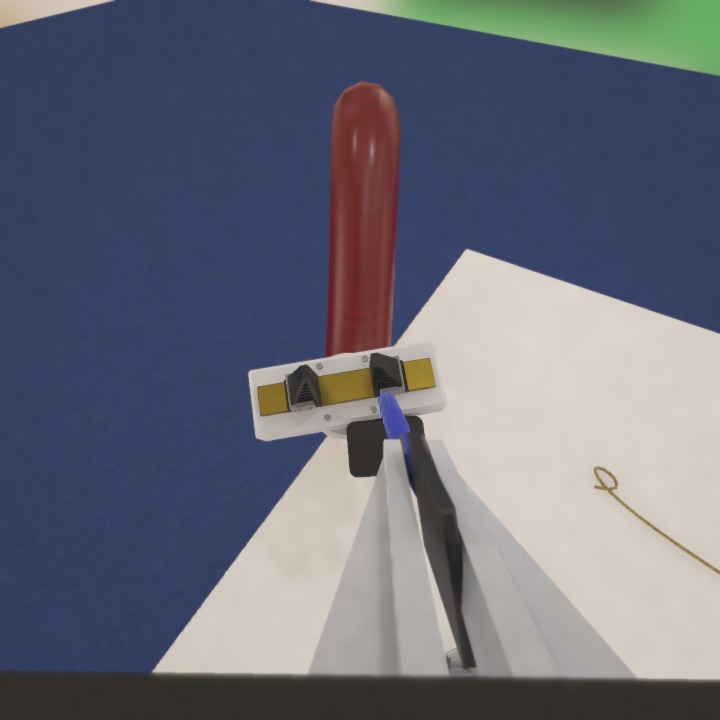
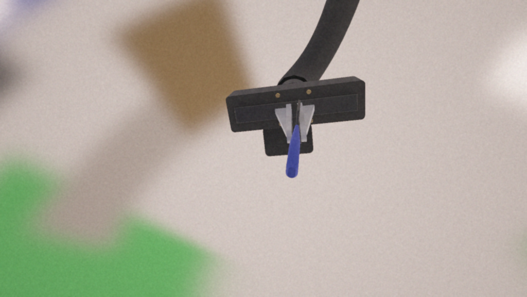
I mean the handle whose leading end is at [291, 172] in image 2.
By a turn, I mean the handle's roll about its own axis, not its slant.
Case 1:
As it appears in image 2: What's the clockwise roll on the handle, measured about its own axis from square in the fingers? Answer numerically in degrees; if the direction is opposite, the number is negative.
9.7

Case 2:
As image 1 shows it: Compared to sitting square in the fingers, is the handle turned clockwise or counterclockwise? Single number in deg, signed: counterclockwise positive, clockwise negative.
9.7

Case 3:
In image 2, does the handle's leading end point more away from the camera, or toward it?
Toward
